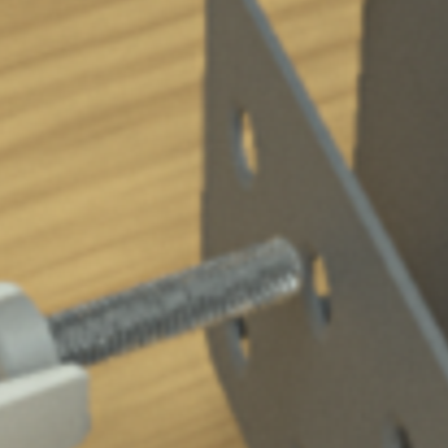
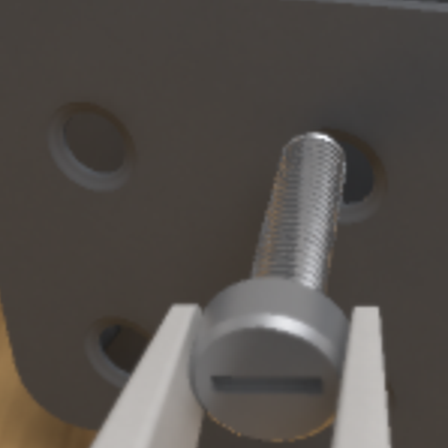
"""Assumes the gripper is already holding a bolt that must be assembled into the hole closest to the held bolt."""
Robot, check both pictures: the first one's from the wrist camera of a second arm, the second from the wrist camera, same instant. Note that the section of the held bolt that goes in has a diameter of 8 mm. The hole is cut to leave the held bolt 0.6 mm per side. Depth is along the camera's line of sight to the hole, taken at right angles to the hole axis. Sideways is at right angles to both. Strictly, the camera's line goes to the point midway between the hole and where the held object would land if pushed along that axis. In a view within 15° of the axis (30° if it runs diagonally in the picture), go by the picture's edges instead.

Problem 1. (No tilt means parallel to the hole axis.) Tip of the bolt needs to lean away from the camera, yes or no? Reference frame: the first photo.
No
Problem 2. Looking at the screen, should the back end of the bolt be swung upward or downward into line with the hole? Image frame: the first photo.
upward
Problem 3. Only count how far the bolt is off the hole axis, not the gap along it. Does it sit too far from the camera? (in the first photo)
No.
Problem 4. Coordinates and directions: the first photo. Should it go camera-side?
No.
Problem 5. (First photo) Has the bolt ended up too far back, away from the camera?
No
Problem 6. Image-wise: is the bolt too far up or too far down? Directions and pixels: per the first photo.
Too far up
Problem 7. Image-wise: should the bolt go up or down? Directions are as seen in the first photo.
Down
